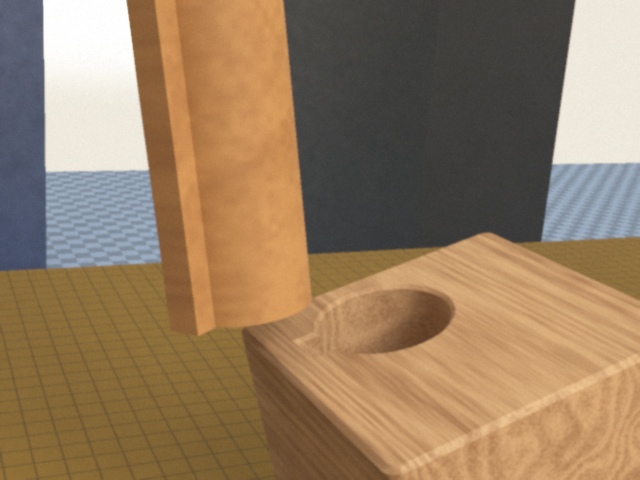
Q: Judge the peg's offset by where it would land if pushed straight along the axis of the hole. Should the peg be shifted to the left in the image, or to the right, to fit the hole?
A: It should be shifted to the right.
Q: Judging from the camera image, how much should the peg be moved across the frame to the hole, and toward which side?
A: 33.3 mm toward the right
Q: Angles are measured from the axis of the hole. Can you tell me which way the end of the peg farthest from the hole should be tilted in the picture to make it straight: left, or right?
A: Left
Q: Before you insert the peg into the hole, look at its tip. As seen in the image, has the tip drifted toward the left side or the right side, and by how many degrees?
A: The left side, 5 degrees
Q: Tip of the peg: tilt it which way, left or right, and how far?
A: 5° to the right
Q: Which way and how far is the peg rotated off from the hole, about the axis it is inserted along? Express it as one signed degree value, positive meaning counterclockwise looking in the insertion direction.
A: +29°
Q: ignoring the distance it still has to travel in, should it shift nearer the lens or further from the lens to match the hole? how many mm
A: further from the lens, 1.0 mm
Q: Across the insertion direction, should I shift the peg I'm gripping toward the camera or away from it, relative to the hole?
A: I should shift it away from the camera.
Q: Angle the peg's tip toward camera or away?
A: away
